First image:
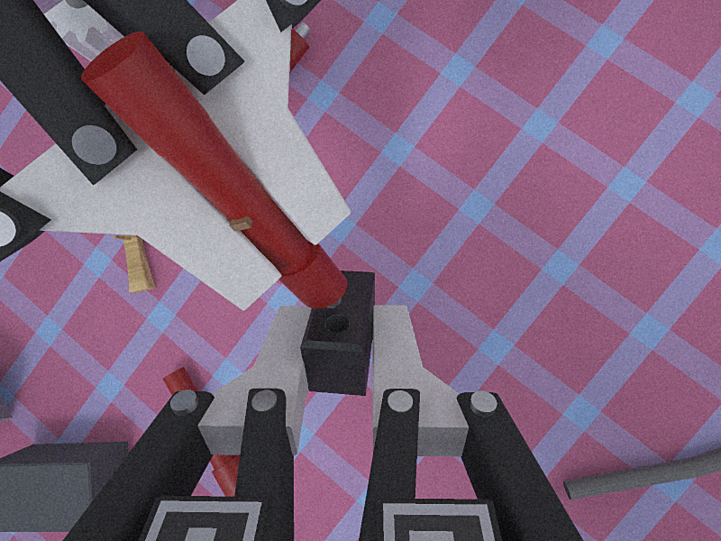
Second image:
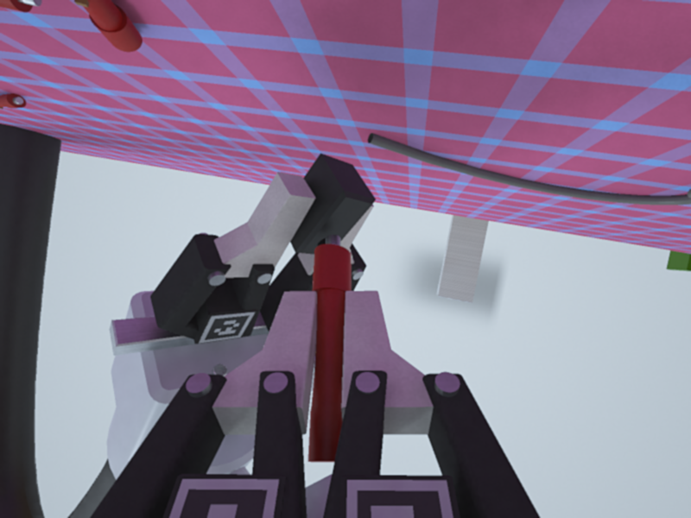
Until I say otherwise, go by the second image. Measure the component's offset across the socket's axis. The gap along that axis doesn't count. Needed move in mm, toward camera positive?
-4.0 mm

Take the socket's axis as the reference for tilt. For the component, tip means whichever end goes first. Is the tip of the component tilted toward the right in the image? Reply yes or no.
yes

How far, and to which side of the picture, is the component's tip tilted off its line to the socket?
25° to the right

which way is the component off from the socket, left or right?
right
